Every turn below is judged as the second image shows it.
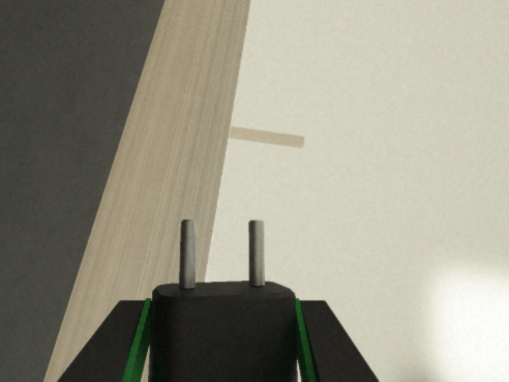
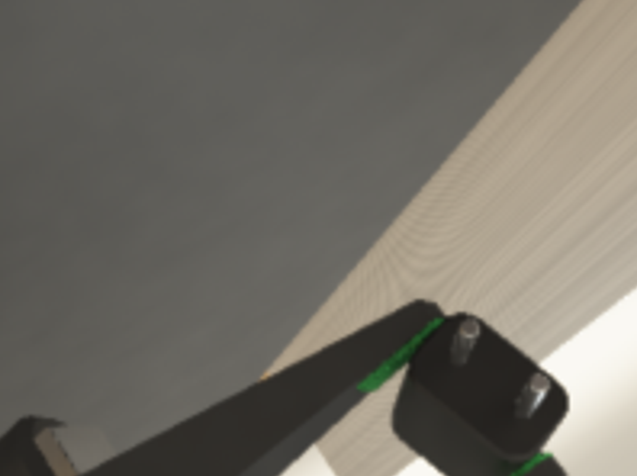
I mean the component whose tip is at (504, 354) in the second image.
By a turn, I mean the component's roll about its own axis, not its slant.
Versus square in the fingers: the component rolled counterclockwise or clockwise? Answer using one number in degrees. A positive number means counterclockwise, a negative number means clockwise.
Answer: 15.1
